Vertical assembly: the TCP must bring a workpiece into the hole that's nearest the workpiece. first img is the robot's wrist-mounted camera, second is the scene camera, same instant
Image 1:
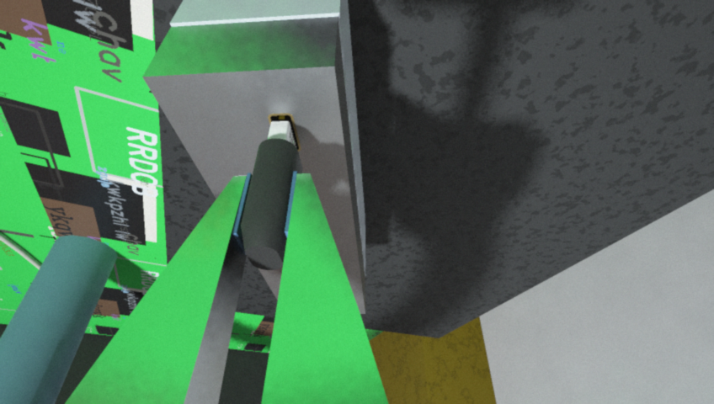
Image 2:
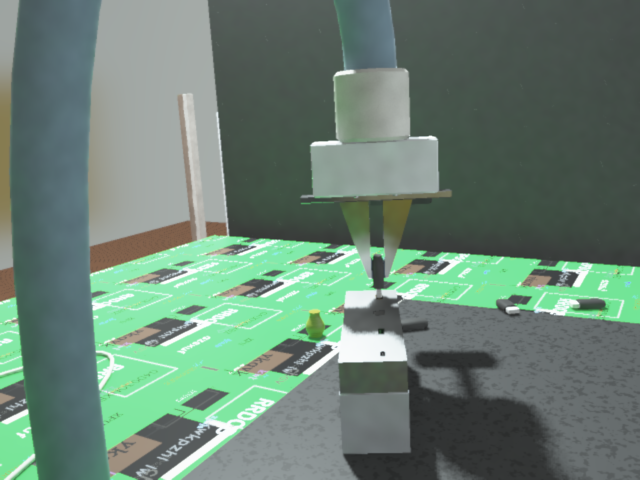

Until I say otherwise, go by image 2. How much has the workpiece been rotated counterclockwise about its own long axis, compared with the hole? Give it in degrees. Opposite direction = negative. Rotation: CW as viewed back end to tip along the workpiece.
0
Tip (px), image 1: (284, 138)
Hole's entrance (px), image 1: (285, 133)
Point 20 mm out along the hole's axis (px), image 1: (275, 188)
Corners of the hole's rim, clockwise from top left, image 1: (269, 115), (290, 114), (299, 149), (280, 150)
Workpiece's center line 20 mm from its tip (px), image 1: (275, 193)
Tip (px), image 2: (379, 295)
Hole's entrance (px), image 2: (379, 296)
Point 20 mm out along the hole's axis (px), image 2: (378, 275)
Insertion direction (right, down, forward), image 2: [0.05, 0.97, 0.22]
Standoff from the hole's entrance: 1 mm
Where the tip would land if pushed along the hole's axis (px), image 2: (379, 296)
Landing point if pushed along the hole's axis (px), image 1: (285, 134)
